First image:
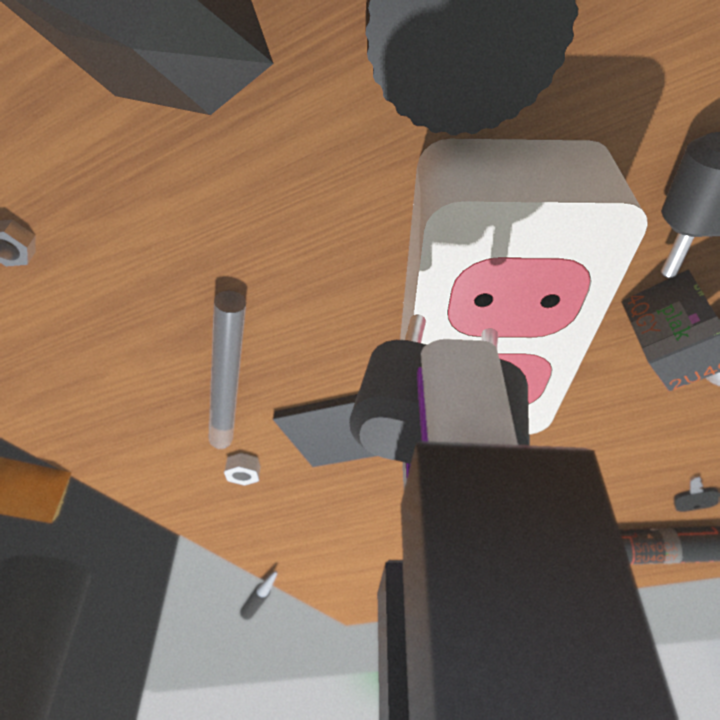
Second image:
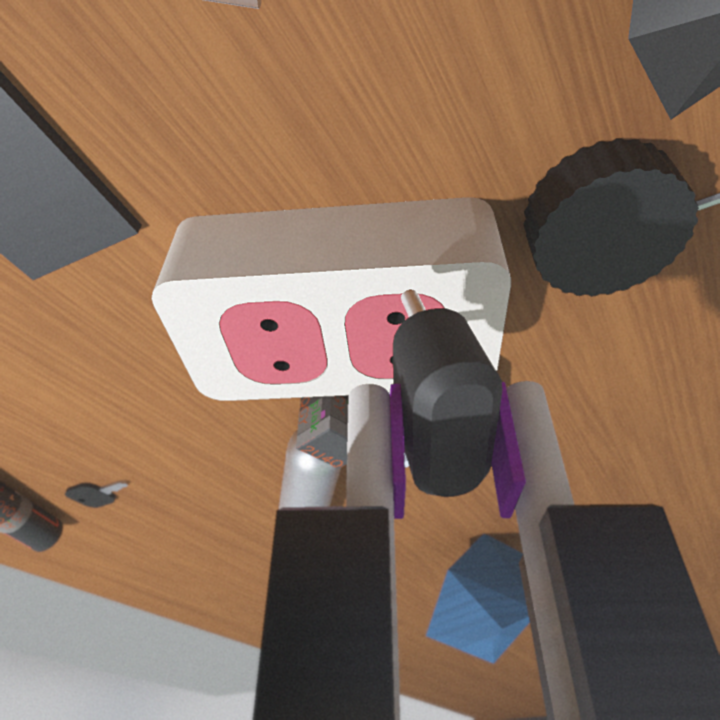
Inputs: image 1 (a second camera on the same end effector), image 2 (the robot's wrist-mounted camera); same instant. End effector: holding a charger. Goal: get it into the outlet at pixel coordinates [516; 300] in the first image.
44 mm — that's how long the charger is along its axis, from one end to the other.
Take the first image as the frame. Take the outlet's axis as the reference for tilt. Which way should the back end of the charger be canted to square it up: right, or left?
It should be canted right.

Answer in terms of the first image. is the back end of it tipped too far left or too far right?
left

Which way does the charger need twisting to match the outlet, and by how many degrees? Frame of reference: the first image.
Counterclockwise, 3°

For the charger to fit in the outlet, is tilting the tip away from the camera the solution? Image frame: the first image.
No

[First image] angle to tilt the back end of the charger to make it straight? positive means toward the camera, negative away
-14°

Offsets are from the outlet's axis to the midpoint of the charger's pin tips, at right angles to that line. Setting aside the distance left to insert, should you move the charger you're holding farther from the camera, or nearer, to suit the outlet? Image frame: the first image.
Farther

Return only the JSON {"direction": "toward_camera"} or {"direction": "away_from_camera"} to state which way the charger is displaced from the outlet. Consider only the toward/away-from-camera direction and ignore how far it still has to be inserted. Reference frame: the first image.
{"direction": "toward_camera"}

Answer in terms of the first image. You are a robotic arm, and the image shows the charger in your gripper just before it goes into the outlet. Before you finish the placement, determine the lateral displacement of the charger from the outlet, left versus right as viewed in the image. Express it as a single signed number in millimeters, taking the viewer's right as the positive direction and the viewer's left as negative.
-18 mm
